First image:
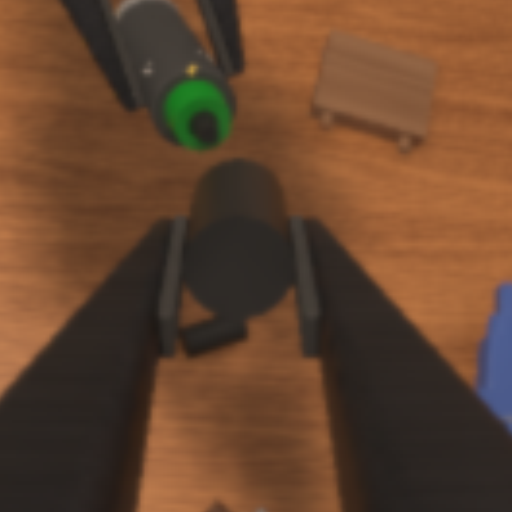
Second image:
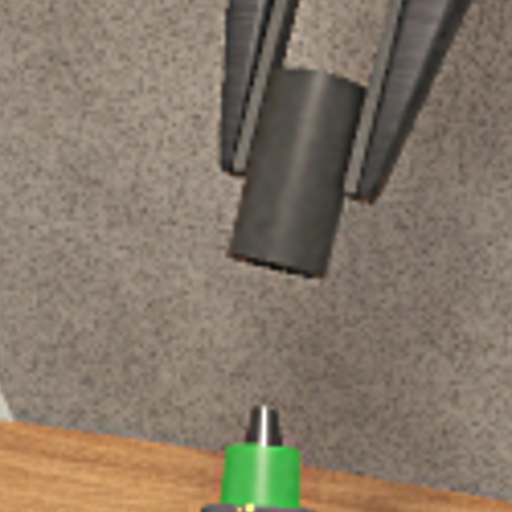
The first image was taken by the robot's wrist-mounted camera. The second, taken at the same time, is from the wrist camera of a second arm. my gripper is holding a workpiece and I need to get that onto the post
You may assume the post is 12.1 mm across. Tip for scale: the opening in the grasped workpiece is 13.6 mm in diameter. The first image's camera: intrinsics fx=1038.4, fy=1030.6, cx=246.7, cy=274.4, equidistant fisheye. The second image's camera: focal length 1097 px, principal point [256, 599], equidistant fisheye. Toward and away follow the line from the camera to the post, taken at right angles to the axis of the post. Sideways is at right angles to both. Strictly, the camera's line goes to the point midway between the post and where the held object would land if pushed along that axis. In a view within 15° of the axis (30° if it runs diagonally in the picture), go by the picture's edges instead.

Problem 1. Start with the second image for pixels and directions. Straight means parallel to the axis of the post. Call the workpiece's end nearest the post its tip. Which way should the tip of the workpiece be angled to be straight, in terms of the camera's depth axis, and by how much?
Toward the camera, 10.7°
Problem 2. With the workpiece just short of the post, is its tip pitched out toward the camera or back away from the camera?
Back away from the camera
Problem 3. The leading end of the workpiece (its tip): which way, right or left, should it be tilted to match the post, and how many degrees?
Right, 10.8°
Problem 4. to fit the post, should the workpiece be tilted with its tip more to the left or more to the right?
right
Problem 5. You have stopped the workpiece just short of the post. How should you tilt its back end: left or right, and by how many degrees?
Left, 10.8°
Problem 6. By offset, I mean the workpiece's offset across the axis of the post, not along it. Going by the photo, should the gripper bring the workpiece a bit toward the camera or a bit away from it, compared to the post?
A bit toward the camera, 3.3 mm.
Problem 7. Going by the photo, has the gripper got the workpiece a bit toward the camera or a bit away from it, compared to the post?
A bit away from the camera, 3.3 mm.
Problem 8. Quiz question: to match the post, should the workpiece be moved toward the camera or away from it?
Toward it
